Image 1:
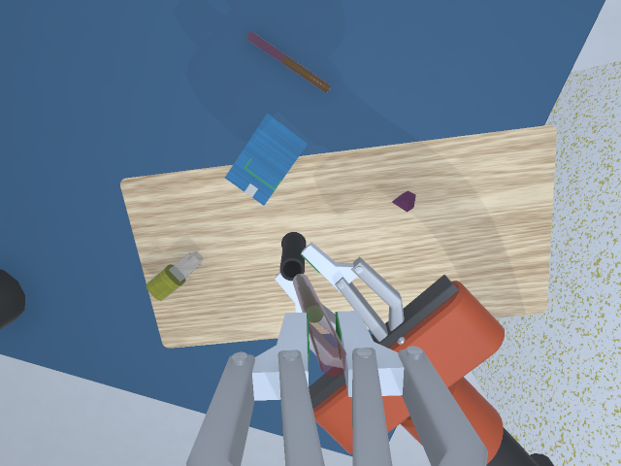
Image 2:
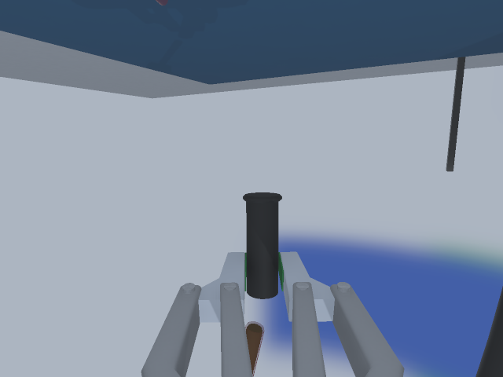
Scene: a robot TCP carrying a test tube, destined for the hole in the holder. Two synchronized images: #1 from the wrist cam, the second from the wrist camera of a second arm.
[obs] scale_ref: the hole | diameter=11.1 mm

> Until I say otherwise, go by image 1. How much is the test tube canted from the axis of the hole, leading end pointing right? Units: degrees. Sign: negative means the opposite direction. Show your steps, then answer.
Leading end at (300,281)
50 mm back along its center line: (313,311)
If it were straight, that would be at (300,331)
The difference has a component of 11.9 px right
At about 2.3 px/mm, that's 11.9 / 2.3 = 5.2 mm
Its back end leans asin(5.2 / 50) = 6° that way, so its leading end points left
=> -6
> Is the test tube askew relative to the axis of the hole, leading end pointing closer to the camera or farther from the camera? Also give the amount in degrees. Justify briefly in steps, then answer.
Leading end at (300,281)
50 mm back along its center line: (313,311)
If it were straight, that would be at (300,331)
The difference has a component of 19.1 px closer to the camera
At about 2.01 px/mm, that's 19.1 / 2.01 = 9.5 mm
Its back end leans asin(9.5 / 50) = 11° that way, so its leading end points farther from the camera
=> 11 degrees farther
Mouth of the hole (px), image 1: (292,269)
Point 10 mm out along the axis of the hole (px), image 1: (291,276)
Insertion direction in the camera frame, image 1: [-0.02, -0.32, 0.95]
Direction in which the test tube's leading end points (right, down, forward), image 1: [-0.13, -0.13, 0.98]
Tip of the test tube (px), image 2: (255,326)
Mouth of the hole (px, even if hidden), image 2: (262,291)
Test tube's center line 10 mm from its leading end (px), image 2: (251,345)
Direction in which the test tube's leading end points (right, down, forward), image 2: [0.21, -0.97, -0.16]
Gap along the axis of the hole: 15.7 mm
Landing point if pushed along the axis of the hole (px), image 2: (255,295)
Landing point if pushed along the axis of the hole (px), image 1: (300,269)
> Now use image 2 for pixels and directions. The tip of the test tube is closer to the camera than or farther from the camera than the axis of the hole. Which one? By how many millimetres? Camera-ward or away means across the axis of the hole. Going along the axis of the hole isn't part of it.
3.8 mm closer
